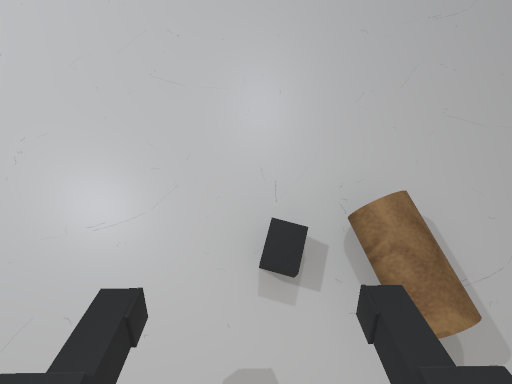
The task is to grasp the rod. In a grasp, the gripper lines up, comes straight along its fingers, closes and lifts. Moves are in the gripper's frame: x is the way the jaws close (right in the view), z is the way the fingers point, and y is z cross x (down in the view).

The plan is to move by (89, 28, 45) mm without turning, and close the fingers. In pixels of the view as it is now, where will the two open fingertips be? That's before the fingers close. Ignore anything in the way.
(334, 280) and (480, 278)

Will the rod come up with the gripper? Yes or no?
Yes

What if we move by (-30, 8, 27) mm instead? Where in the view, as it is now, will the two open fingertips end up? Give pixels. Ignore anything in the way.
(102, 274) and (275, 272)

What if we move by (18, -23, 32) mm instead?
(199, 213) and (380, 211)
